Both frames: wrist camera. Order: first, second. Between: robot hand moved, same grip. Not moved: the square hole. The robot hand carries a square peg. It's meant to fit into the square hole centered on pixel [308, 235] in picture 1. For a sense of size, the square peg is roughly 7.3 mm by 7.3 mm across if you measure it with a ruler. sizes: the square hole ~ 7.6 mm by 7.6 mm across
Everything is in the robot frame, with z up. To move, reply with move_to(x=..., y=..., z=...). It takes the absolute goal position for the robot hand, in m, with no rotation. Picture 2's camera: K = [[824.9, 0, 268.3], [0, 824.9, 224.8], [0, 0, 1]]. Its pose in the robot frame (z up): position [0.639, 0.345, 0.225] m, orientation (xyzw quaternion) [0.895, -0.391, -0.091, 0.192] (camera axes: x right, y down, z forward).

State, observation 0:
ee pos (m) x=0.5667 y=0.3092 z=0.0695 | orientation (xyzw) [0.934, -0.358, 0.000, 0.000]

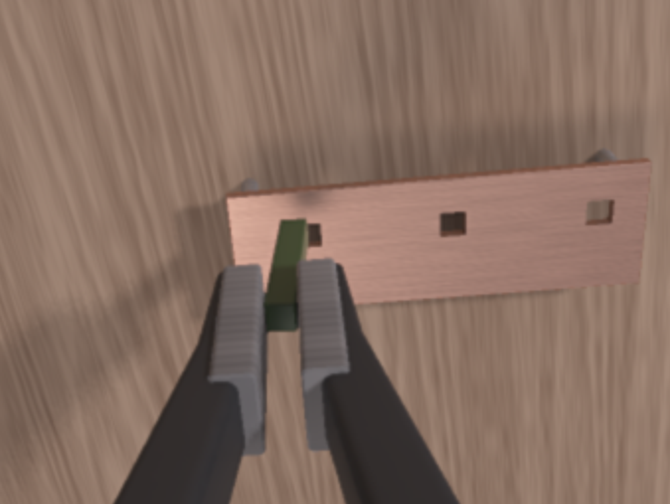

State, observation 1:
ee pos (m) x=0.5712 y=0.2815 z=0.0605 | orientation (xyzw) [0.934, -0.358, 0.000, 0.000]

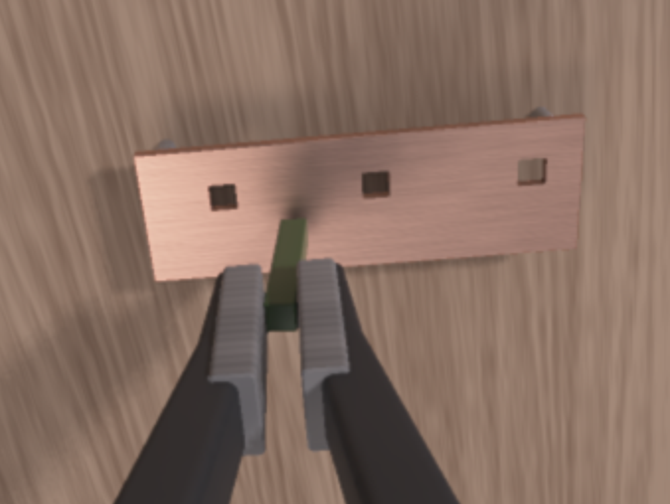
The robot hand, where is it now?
x=0.5712 y=0.2815 z=0.0605
